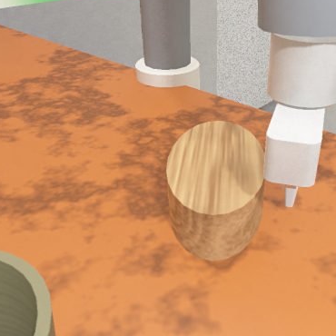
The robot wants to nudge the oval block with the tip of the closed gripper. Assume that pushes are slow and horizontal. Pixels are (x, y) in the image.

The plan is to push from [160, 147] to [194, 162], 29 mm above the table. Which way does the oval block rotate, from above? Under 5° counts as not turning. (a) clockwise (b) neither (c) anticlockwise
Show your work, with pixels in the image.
In the image, it goes mostly right.
The center of mass is at [216, 180]. Projected to the push's height, it's at [216, 170].
The push's line passes through the center of mass.
Pushing right, through the center of mass, slides it with almost no turn.
Answer: b
